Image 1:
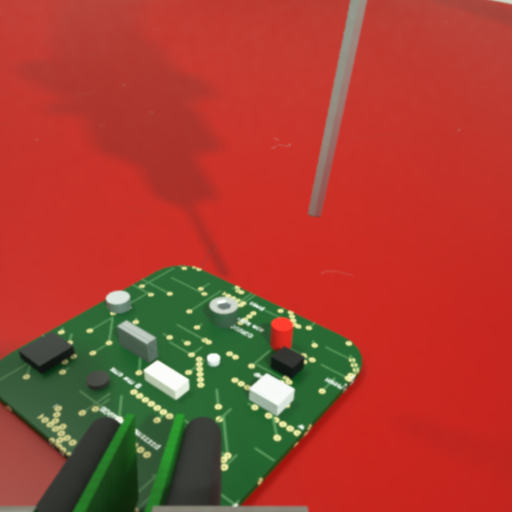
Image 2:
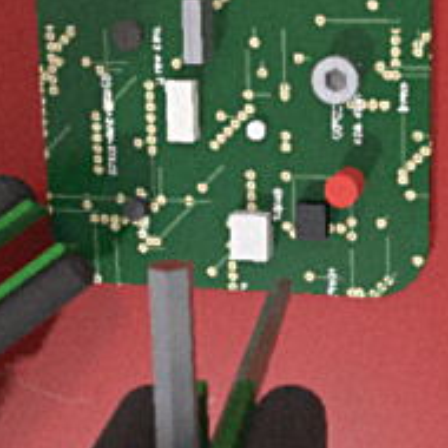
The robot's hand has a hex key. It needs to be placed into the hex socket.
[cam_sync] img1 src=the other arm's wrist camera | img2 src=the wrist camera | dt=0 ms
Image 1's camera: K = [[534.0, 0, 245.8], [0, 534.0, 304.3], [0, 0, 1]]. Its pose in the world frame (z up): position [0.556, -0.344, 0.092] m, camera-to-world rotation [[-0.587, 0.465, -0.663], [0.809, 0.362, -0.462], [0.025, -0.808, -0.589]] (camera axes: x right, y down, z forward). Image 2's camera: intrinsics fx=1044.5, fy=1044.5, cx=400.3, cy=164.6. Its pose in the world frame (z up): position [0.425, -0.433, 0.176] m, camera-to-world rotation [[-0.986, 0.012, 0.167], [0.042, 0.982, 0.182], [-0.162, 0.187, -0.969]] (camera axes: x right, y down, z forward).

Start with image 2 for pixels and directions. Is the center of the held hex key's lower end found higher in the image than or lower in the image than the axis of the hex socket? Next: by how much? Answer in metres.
lower, 0.0245 m

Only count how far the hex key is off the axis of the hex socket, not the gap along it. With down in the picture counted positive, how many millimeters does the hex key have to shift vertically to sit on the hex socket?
-24.5 mm

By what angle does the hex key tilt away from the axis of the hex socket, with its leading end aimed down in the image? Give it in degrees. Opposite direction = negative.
-1

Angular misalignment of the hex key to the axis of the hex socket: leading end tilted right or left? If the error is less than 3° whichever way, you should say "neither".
left

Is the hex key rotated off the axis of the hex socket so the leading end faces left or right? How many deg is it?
left, 9°

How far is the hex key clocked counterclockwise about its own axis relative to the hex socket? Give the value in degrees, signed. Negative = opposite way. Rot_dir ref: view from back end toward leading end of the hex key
0
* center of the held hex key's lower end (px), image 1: (314, 214)
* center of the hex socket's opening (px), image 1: (223, 305)
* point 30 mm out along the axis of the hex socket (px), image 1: (223, 202)
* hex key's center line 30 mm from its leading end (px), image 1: (346, 58)
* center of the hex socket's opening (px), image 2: (334, 80)
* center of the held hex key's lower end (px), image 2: (282, 285)
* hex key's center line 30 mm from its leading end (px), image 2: (252, 371)
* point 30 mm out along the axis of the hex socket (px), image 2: (286, 104)
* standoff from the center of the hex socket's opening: 0.0348 m
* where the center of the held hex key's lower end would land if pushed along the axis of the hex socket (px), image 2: (338, 224)
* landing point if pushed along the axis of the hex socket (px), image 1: (300, 342)

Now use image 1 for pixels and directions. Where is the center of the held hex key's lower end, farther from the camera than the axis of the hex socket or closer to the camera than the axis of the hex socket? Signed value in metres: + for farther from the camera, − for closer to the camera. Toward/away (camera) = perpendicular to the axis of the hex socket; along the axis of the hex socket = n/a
-0.0139
